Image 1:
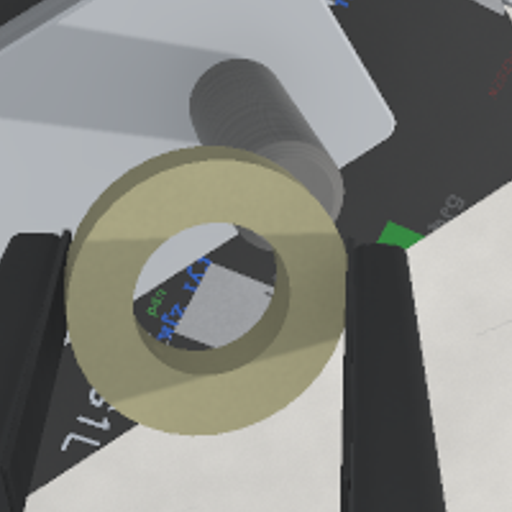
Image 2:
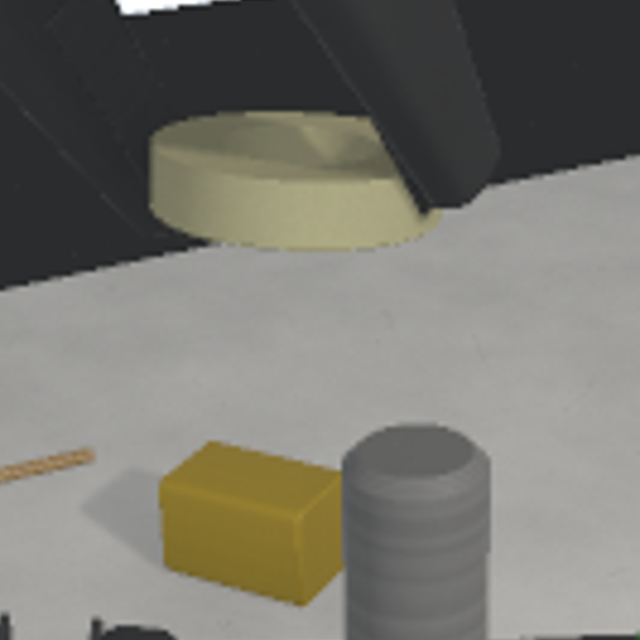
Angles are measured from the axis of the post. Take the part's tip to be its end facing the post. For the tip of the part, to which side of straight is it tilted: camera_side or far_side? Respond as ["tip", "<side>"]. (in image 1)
["tip", "far_side"]
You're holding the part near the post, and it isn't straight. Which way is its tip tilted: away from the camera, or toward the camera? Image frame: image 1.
away
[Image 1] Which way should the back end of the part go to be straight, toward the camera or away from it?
Away from the camera, by 5°.
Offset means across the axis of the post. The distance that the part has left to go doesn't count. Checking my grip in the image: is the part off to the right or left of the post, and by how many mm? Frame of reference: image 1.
Left, 13.8 mm
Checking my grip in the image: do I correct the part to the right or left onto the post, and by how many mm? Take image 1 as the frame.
Right, 13.8 mm
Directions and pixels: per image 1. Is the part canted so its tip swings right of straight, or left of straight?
Left
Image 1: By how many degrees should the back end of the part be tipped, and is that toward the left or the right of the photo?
4°, toward the left.
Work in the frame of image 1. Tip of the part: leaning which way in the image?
Left
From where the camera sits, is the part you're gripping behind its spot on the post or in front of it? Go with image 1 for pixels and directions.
In front
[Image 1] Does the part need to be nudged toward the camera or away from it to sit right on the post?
Away from it
